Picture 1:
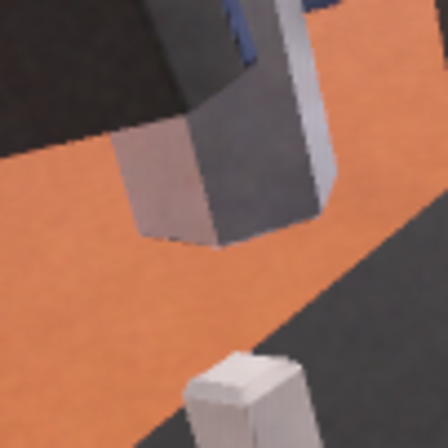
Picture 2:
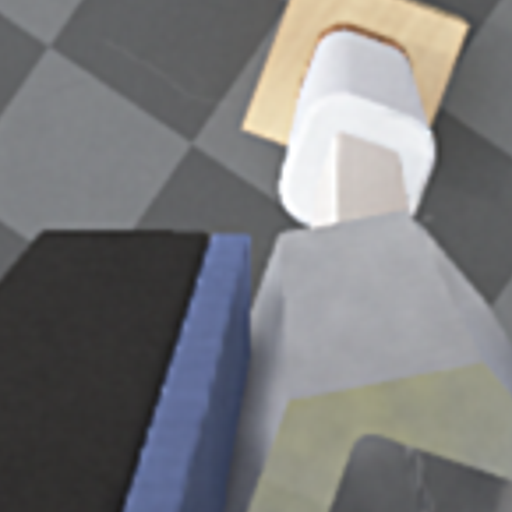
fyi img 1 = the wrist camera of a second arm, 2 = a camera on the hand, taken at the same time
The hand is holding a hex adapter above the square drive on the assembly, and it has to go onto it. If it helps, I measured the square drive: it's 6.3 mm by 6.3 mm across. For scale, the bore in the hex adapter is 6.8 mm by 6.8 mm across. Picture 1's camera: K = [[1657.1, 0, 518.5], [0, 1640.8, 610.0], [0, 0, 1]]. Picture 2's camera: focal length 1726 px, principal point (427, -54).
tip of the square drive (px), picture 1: (238, 368)
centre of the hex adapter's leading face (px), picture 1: (240, 206)
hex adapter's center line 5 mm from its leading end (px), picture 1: (222, 133)
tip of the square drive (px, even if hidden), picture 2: (361, 331)
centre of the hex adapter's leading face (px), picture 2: (362, 328)
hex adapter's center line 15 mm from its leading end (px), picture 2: (380, 404)
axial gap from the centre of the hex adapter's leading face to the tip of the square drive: 1.17 cm
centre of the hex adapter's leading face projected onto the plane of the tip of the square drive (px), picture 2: (361, 278)
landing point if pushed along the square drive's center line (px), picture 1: (282, 366)
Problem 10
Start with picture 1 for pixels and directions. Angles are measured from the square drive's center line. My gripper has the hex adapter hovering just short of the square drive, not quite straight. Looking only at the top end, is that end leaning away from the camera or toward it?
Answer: Toward the camera.
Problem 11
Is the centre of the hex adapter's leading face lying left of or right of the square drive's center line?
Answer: right
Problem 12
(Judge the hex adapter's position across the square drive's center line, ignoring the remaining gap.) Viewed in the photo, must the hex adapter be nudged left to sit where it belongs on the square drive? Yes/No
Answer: Yes
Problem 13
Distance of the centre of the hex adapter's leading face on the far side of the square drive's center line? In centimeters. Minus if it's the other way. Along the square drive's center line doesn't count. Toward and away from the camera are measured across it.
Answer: -0.14
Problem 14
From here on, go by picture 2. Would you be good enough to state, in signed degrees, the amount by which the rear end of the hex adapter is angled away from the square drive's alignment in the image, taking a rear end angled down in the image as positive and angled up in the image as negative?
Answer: -2°
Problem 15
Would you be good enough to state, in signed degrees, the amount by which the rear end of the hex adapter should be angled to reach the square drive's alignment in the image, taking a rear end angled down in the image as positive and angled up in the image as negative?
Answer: +2°
